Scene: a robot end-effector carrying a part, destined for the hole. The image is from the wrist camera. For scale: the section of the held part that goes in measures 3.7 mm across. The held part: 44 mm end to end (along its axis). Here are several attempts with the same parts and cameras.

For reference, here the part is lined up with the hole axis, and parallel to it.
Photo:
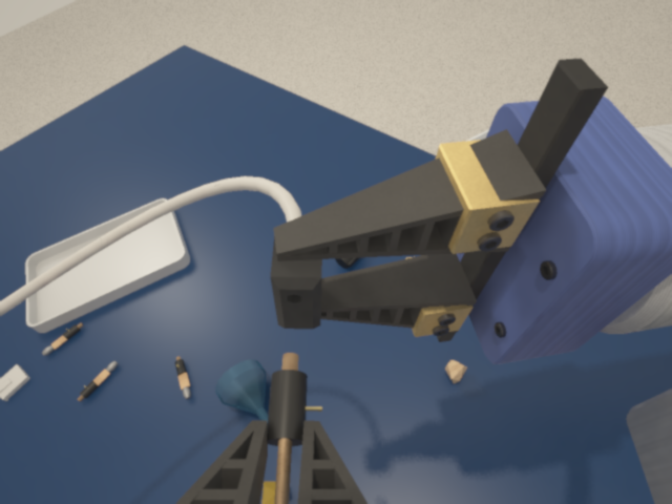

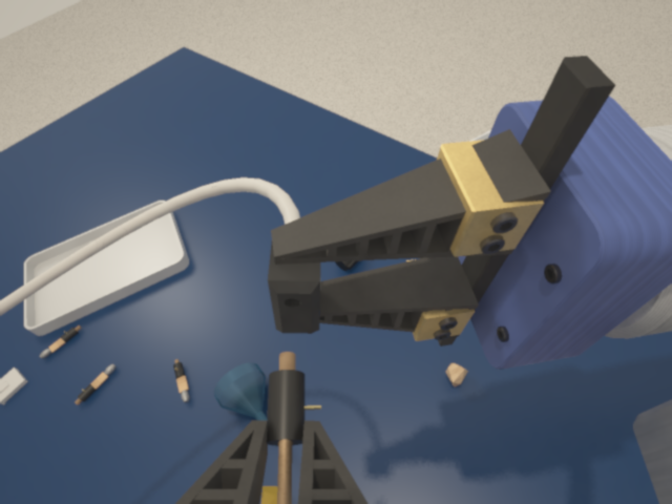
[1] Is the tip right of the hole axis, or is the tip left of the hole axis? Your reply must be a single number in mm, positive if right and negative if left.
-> -0.3

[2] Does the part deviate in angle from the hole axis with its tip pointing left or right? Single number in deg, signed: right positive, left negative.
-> -3

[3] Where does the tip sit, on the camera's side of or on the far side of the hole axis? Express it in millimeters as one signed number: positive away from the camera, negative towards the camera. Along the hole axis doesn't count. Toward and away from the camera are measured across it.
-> 1.0
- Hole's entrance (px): (292, 302)

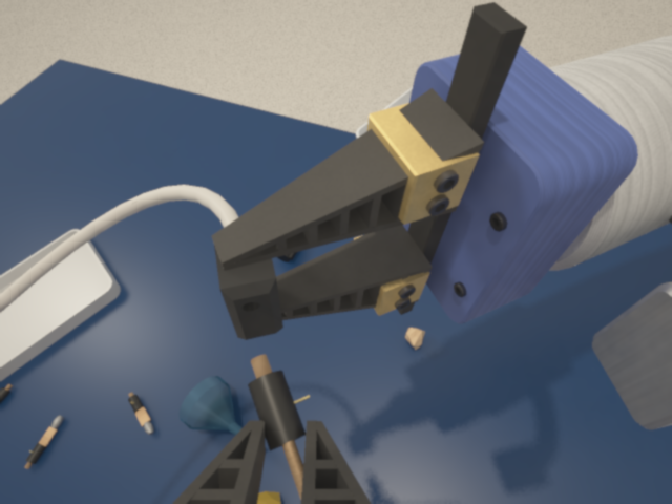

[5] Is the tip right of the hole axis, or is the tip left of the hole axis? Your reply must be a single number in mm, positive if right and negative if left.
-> -0.3

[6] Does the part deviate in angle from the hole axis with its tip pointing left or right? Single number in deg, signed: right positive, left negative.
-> -9

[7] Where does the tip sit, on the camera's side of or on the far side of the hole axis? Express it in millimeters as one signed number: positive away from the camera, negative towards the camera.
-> 2.9
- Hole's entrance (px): (251, 306)

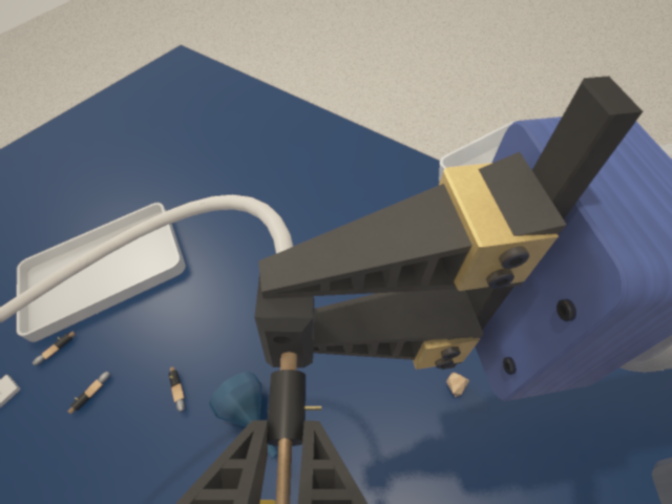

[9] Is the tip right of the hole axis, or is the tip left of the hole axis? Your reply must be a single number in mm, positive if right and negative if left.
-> 1.9

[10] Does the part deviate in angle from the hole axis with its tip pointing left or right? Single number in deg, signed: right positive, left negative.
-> -1

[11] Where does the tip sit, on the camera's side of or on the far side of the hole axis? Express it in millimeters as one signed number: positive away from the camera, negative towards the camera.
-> 3.9
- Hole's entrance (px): (282, 340)

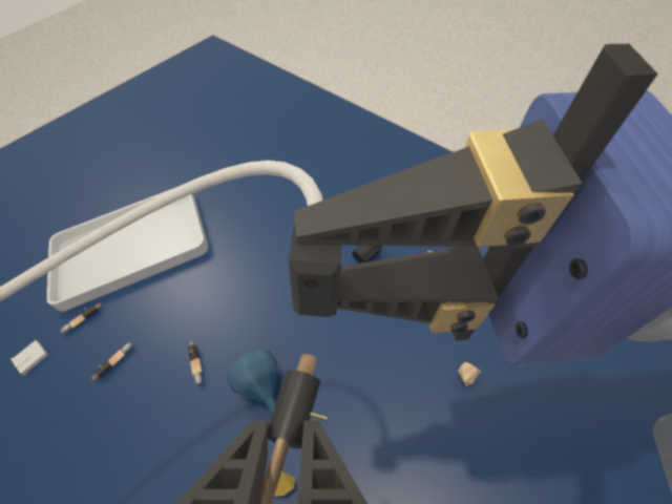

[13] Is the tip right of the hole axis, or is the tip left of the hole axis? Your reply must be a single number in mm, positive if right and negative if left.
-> 1.4

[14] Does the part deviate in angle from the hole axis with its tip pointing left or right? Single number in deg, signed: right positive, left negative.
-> 11

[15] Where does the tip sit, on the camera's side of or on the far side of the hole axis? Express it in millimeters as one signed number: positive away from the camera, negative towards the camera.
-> 3.5
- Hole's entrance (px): (311, 284)

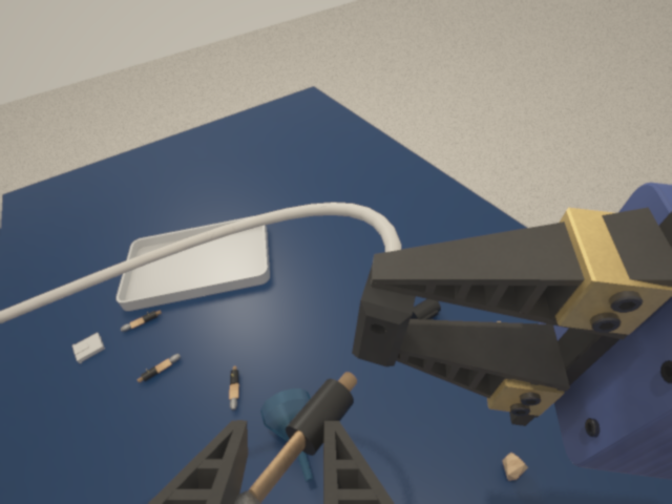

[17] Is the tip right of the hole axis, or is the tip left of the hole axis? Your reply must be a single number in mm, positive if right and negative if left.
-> -3.1

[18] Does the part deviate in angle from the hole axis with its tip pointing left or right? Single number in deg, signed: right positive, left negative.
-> 20

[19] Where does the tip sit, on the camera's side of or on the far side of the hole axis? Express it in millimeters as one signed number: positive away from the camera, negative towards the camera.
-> 3.9
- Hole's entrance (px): (377, 329)

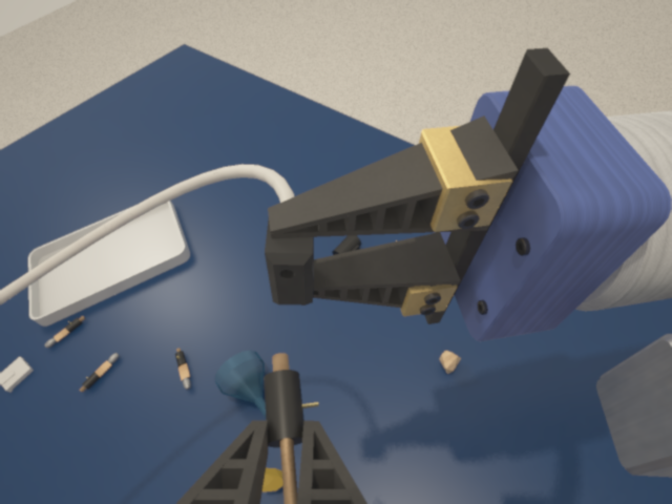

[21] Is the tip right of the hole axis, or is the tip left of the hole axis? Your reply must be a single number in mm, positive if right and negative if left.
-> -0.2

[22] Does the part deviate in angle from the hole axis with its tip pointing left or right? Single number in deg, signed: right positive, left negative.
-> -8

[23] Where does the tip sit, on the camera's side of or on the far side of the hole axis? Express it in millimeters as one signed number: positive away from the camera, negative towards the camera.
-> -3.3
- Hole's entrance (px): (287, 274)

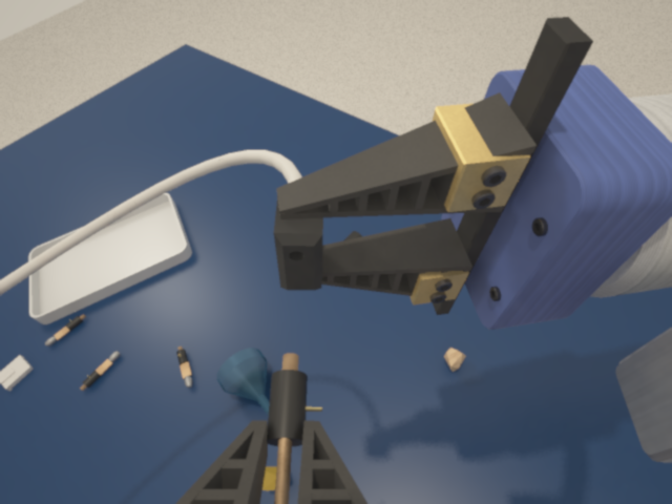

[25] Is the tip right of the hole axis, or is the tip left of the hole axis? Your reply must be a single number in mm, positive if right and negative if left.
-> 0.2

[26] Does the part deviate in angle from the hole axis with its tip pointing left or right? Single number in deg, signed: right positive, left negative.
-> 0

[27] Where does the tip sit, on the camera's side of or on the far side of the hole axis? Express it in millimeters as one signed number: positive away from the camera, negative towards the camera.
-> 3.2
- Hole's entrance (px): (296, 256)
